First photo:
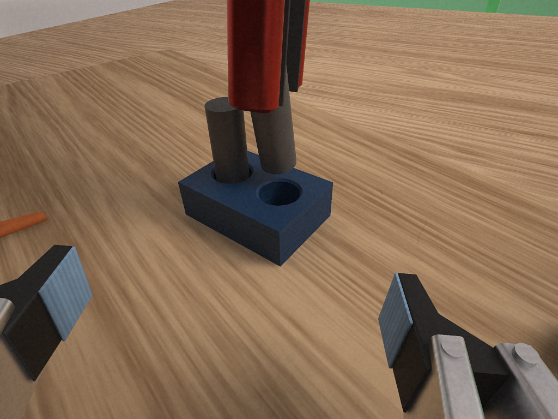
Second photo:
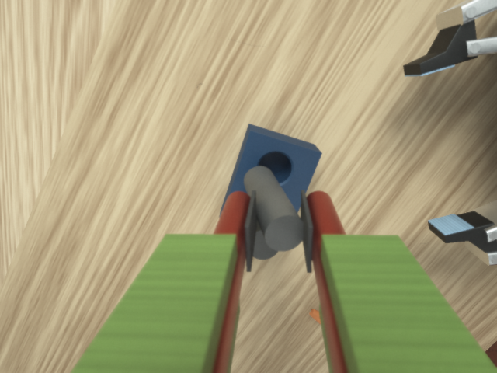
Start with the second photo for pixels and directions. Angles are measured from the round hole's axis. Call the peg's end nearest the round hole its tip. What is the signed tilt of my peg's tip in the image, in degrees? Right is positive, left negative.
-6°
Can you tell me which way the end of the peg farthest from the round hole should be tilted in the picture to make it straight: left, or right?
Left
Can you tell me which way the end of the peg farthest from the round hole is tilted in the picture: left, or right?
Right
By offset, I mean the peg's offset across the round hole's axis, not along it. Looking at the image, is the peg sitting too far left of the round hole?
Yes
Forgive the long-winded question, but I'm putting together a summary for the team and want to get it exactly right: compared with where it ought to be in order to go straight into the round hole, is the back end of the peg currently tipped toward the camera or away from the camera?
Away
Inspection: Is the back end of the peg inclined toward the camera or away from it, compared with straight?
The back end is inclined 5° away from the camera.
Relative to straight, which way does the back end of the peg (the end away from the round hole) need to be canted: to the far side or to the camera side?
Camera side
